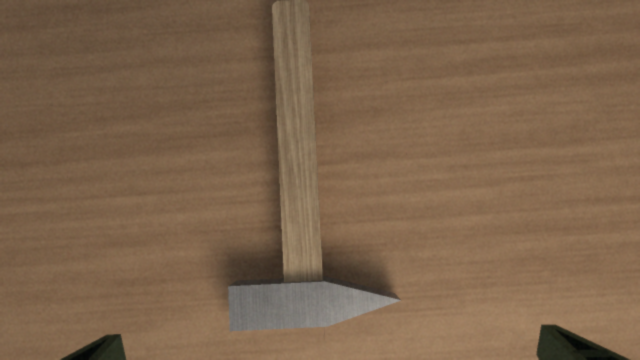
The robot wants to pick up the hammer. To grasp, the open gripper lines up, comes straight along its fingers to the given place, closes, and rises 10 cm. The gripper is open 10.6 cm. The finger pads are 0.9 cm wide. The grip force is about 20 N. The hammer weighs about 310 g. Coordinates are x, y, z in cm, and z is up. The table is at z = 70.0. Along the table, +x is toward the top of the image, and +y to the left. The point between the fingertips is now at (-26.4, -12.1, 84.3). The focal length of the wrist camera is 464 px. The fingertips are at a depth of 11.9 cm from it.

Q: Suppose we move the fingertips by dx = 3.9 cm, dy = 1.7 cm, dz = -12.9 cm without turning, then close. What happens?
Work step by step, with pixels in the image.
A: Open fingertips: (199, 208) and (395, 203)
Their height above the table: 1.4 cm
Way in: clear.
The fingers overlap it by 0.6 cm from their tips.
Width at the pads: 2.0 cm
Once gripped, the pads press on it head-on.
Weight: about 310 g
Center of mass: (299, 284)
The pads can hold that.
Answer: It's held firmly, and lifts cleanly.

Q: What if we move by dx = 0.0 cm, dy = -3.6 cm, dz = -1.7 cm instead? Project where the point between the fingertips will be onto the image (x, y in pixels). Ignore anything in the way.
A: (453, 328)

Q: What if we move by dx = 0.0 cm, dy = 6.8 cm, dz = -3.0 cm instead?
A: (118, 317)

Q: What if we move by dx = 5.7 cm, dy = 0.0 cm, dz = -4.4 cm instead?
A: (329, 147)

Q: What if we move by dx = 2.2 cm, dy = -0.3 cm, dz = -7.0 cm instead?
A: (336, 242)
